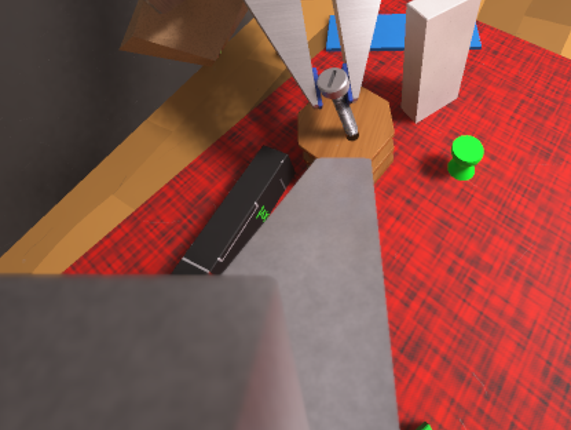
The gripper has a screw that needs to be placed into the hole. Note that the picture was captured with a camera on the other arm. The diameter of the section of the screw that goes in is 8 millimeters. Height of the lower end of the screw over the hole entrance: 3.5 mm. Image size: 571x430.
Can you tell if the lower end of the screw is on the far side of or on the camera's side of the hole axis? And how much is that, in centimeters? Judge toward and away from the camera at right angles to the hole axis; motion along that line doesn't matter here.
0.13 cm to the far side
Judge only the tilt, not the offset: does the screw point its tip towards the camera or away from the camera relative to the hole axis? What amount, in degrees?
3° away
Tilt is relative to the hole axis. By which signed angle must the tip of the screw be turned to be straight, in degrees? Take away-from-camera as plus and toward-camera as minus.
-3°
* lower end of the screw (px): (351, 130)
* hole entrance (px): (352, 135)
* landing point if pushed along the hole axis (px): (352, 133)
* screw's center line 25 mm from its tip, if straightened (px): (348, 104)
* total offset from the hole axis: 0.13 cm
